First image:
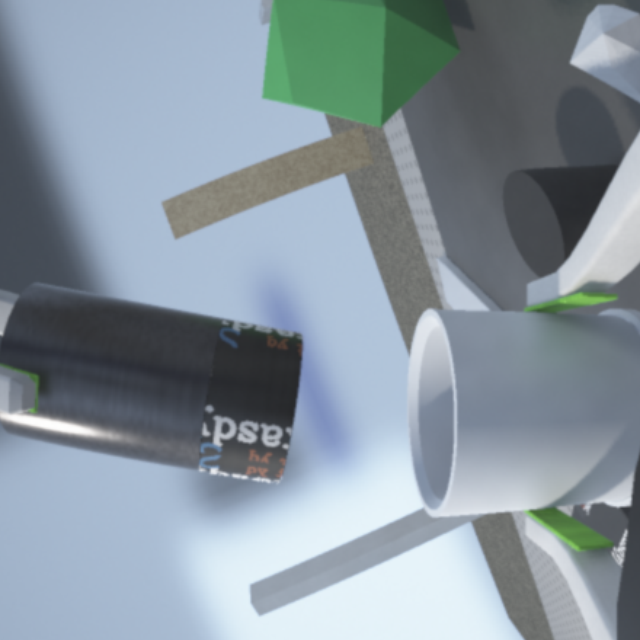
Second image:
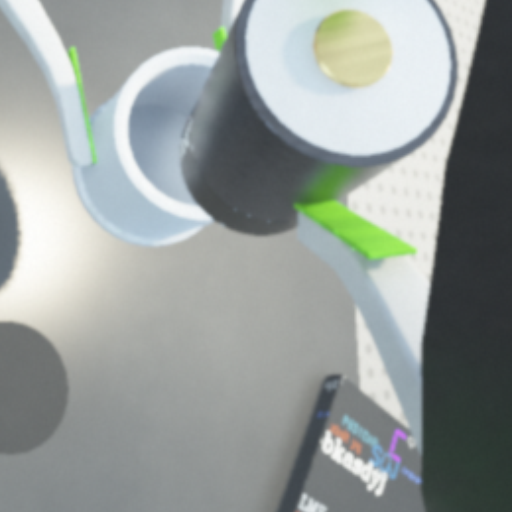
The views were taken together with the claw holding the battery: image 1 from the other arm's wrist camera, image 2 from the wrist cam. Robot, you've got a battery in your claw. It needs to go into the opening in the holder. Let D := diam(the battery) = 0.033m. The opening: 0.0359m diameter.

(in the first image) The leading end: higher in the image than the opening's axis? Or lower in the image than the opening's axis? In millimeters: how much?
Higher, 2 mm
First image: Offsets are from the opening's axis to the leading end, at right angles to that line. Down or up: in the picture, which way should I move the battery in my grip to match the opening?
down
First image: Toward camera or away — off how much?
12 mm away from the camera.
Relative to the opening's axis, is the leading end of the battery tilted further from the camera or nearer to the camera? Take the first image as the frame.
Further
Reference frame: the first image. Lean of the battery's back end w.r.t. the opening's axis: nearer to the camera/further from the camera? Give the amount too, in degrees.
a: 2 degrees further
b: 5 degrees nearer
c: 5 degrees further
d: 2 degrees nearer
b
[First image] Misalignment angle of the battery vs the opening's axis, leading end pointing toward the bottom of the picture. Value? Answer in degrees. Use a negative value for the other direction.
10
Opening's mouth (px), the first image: [427, 413]
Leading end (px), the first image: [289, 408]
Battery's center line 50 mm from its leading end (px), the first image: [68, 367]
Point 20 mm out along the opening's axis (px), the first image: [330, 414]
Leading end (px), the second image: [258, 157]
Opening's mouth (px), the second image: [201, 131]
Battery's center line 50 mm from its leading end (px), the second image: [329, 76]
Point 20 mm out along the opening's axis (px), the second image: [231, 110]
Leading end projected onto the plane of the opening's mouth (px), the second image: [212, 181]
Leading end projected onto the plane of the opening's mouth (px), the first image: [415, 406]
